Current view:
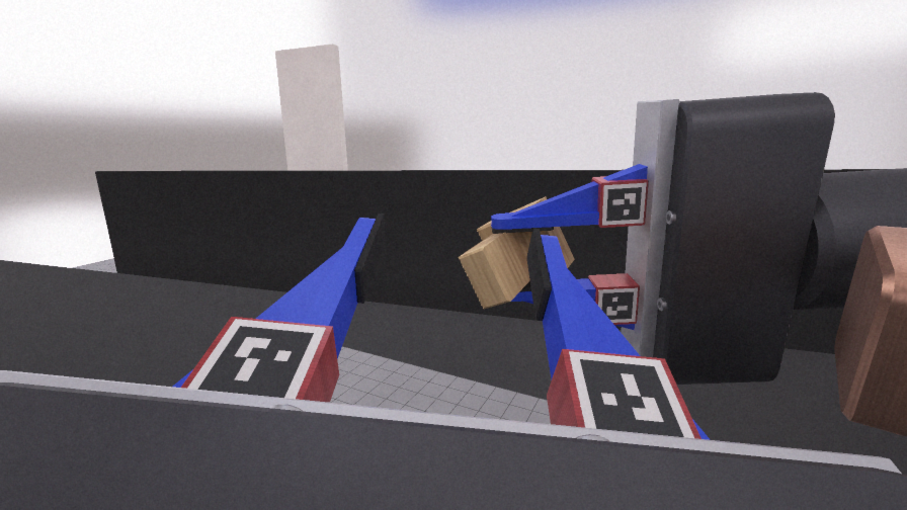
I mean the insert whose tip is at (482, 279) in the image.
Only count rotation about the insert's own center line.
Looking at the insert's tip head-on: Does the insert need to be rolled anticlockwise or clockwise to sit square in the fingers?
clockwise
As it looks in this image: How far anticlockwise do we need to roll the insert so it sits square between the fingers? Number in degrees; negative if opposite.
-25
